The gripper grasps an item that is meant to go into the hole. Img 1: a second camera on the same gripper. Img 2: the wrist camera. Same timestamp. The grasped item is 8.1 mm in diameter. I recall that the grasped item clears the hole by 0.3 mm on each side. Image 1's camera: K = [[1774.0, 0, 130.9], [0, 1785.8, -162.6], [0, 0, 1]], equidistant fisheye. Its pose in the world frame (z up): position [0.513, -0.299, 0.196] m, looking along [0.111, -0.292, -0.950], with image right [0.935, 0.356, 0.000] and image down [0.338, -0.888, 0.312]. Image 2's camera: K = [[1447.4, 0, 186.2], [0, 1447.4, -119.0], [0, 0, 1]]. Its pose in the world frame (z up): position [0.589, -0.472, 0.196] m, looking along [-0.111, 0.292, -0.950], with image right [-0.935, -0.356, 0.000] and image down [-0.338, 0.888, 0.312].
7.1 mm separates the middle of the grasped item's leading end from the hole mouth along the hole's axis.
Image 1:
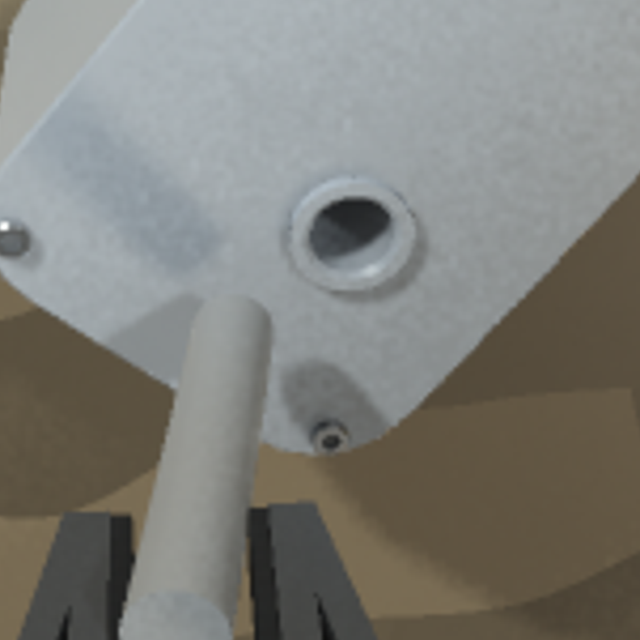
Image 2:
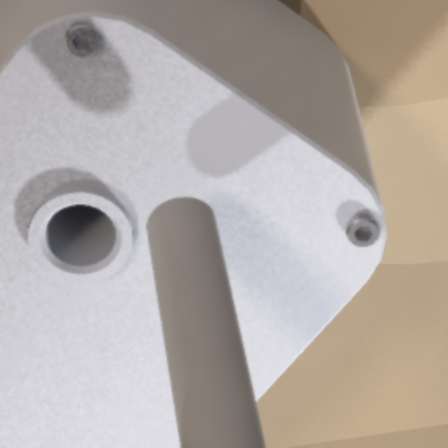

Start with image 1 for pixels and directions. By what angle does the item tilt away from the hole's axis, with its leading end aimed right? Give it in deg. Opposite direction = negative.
6
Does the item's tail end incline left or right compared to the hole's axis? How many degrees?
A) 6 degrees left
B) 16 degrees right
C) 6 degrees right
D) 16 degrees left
A
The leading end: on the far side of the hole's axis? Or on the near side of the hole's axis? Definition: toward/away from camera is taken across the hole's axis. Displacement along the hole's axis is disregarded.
far side
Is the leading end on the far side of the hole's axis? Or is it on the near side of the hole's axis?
far side
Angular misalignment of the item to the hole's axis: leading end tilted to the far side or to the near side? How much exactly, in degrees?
10 degrees to the far side
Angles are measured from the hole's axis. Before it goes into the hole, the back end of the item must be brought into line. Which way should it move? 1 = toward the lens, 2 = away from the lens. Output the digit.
2
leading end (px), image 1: (233, 331)
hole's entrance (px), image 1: (352, 238)
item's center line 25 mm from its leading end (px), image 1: (211, 451)
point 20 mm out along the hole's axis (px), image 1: (376, 350)
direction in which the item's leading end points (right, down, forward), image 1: [0.13, -0.15, 0.98]
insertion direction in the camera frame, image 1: [0.00, -0.31, 0.95]
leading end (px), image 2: (181, 224)
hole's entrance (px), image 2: (80, 238)
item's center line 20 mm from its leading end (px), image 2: (205, 353)
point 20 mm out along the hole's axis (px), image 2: (67, 339)
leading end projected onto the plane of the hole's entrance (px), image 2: (181, 192)
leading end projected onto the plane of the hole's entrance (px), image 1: (229, 292)
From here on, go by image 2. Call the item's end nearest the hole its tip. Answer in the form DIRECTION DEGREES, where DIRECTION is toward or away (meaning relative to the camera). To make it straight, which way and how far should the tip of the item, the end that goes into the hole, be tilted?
away 9
